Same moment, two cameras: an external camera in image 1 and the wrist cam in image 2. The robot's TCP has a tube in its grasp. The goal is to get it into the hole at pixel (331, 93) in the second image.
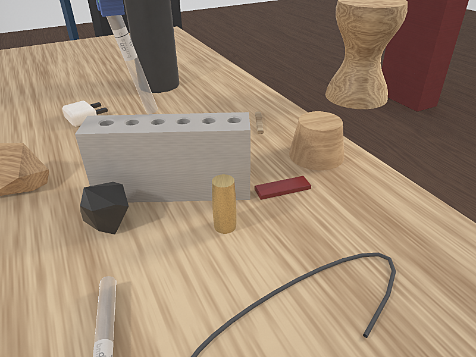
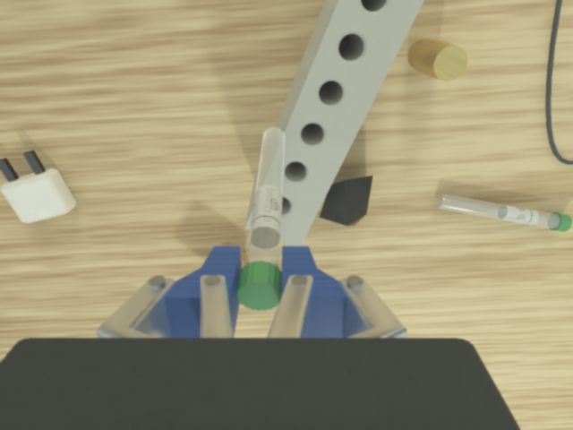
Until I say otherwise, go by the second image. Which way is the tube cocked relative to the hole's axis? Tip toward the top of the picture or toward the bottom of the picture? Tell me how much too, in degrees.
12° up
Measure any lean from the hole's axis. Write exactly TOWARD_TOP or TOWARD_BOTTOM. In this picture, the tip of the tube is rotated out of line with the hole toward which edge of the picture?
TOWARD_TOP
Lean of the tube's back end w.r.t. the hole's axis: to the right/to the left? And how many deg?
1° left
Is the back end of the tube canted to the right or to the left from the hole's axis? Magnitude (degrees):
1° left
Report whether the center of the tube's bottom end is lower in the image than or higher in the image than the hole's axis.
lower
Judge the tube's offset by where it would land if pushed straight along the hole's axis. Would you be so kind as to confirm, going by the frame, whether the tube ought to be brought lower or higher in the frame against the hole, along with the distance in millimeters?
Higher, 21 mm
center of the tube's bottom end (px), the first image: [152, 111]
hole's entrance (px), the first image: [183, 120]
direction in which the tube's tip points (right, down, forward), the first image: [0.21, 0.76, 0.61]
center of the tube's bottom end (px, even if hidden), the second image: [274, 135]
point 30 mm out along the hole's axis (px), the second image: [338, 107]
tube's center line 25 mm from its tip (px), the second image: [271, 161]
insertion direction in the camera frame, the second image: [0.00, -0.47, 0.88]
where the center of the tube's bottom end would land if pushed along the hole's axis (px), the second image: [274, 135]
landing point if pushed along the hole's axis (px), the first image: [152, 112]
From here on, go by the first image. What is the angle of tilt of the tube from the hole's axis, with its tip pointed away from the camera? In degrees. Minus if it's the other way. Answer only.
1
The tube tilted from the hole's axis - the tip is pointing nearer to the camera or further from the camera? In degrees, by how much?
1° further
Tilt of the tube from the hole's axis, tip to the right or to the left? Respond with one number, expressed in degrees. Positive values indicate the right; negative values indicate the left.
12
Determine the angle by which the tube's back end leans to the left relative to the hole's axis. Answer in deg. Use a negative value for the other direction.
12
